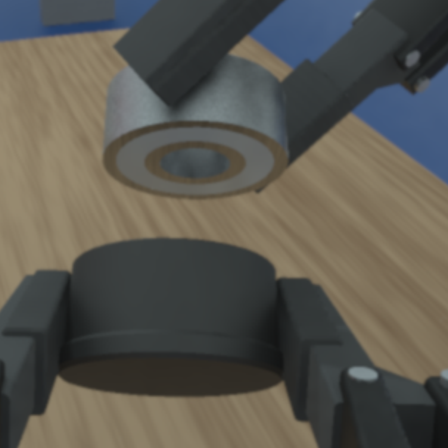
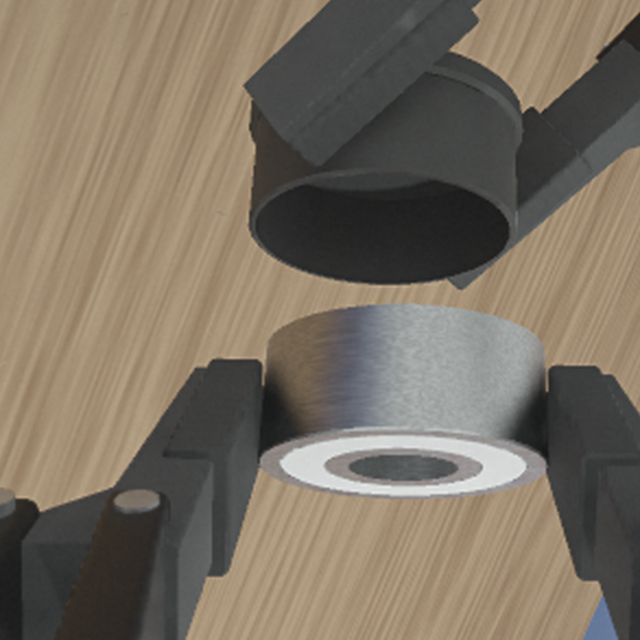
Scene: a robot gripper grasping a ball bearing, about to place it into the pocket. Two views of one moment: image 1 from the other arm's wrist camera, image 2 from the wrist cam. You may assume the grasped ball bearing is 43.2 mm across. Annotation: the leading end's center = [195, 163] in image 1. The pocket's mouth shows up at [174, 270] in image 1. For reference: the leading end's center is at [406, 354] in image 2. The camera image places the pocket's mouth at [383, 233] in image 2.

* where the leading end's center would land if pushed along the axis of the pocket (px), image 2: [408, 217]

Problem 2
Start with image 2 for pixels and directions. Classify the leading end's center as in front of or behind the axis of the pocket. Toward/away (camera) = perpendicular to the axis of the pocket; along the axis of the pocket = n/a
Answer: in front

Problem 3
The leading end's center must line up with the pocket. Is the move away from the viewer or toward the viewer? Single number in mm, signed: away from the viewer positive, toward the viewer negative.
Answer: 6.6
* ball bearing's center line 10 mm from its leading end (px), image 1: [195, 126]
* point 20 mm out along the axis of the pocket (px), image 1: [177, 189]

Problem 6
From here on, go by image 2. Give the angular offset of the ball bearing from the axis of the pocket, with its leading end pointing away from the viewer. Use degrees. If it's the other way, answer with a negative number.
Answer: -1

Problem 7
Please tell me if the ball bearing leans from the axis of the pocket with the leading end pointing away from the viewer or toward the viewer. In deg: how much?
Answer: 1 degree toward
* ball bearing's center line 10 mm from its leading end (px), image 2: [404, 417]
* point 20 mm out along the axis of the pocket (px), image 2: [379, 345]
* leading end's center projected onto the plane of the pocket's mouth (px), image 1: [192, 262]
